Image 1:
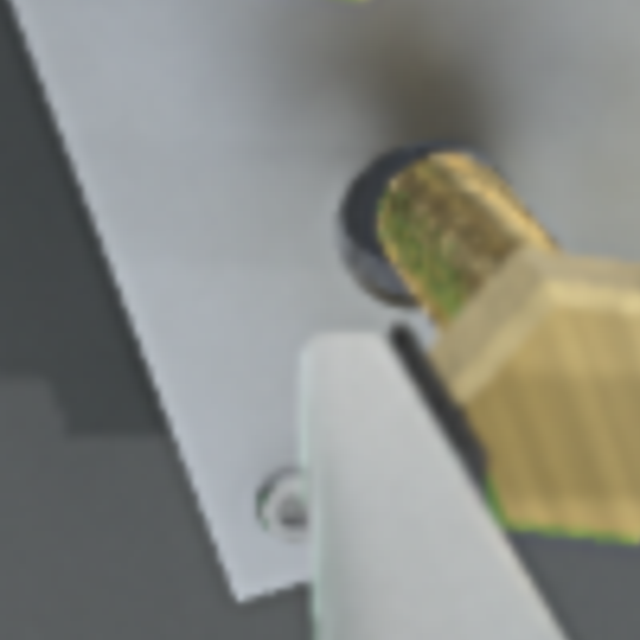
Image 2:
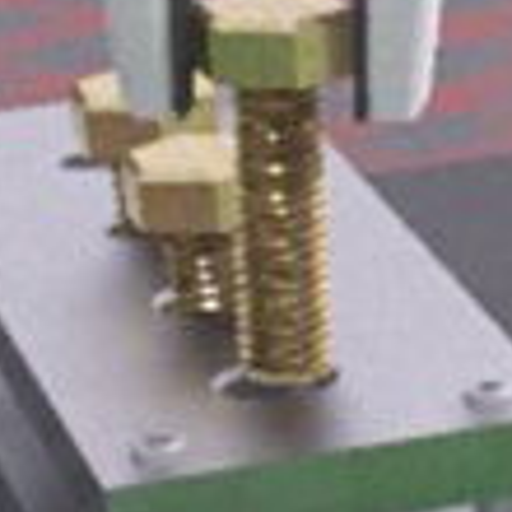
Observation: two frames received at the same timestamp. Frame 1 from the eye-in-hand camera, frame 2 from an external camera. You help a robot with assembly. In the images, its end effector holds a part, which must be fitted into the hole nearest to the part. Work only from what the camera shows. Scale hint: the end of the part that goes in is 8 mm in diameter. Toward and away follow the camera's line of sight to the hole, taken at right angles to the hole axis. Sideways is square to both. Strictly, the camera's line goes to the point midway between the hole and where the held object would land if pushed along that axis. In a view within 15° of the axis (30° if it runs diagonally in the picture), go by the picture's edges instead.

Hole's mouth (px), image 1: (426, 227)
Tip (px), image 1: (442, 215)
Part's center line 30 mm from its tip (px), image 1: (587, 408)
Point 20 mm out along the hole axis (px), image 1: (487, 358)
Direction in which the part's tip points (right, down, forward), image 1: [0.00, -0.29, 0.96]
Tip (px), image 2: (286, 371)
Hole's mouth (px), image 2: (276, 379)
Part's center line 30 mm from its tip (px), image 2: (274, 22)
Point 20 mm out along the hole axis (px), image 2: (251, 151)
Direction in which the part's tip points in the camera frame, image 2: [-0.01, 0.94, 0.33]
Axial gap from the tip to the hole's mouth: 0.4 mm
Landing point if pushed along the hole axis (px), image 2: (286, 375)
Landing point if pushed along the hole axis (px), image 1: (441, 213)
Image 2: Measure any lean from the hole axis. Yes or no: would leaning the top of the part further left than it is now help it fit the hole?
yes
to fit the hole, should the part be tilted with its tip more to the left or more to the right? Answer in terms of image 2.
right
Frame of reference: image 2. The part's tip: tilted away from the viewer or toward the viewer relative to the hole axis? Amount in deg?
Toward, 1 degree
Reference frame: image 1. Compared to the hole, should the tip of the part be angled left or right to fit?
Right.
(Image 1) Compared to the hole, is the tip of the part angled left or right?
Left.
